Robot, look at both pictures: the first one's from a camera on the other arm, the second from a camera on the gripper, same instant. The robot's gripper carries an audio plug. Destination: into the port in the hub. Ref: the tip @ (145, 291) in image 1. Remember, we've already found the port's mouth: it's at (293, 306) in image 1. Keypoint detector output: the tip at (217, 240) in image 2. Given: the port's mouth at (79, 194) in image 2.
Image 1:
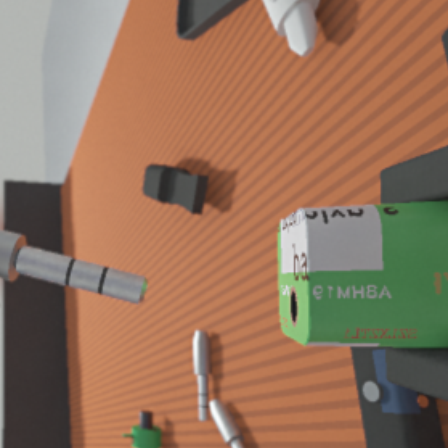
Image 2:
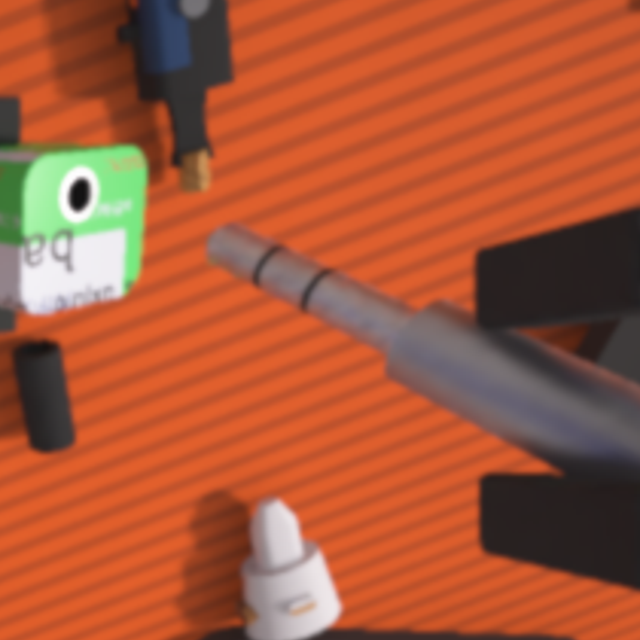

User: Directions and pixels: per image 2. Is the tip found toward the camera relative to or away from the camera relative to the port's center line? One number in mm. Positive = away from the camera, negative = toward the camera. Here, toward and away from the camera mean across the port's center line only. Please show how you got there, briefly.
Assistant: Image 2: tip at (217, 240), port at (79, 194)
Image 1: tip at (145, 291), port at (293, 306)
Let g be the gap along the axis, d the offset away from image 2's camera, and s the offset downward in image 2
s ≈ 4.5 mm
In image 2 it looks 19.7 mm out along the axis: 0.74 g + 0.67 d - 0.01 s = 19.7
In image 1 it looks 28.9 mm out along the axis: 0.98 g + 0.18 d - 0.04 s = 28.9
Solving: g = 30.4 mm, d = -4.1 mm
Answer: -4.1
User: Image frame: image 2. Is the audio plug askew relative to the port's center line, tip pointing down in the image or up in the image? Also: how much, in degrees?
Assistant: up, 16 deg
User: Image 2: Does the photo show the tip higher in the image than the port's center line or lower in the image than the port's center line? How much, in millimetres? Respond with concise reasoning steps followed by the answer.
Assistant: Tip at (217, 240), port at (79, 194)
Gap along the axis ≈ 30.4 mm
Pushed straight in, it lands at (58, 219)
Its miss has a component of 27.5 px down in the image
Scale that way ≈ 6.11 px/mm
Offset = 27.5 / 6.11 = 4.5 mm
Answer: lower, 4.5 mm
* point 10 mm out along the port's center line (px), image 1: (243, 306)
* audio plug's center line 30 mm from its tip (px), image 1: (17, 258)
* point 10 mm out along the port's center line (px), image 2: (126, 199)
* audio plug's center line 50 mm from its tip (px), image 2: (603, 432)
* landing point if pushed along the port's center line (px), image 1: (298, 289)
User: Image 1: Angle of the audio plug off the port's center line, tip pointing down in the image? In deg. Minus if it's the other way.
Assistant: 15
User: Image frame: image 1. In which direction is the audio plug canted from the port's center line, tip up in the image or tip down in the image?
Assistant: down
